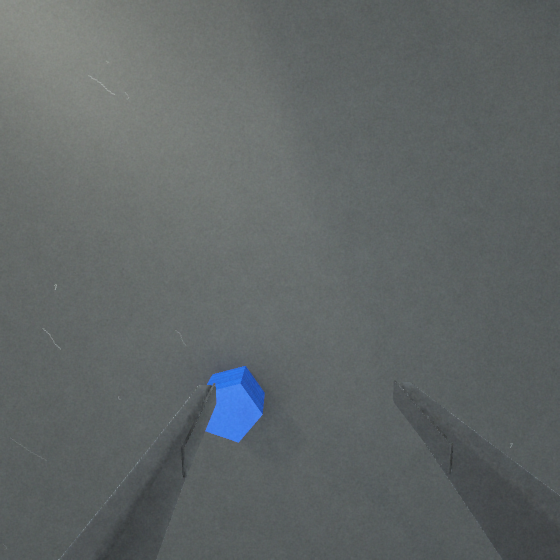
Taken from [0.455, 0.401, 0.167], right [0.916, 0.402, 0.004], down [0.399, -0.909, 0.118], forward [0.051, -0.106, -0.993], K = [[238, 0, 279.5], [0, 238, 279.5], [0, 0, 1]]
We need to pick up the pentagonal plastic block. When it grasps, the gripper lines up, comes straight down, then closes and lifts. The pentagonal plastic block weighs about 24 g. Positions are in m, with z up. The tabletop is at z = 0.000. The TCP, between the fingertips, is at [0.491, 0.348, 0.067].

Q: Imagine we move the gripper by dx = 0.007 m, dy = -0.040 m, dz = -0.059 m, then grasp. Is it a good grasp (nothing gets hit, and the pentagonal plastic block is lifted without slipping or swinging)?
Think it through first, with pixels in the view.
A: Open fingertips: [225, 395] and [337, 394]
Their height above the table: 0.008 m
Way in: a finger hits the pentagonal plastic block at [219, 416].
Answer: No

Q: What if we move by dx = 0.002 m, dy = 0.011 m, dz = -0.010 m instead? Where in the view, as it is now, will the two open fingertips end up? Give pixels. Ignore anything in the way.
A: [233, 362] and [395, 360]

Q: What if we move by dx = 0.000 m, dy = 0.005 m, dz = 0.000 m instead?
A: [220, 382] and [398, 380]
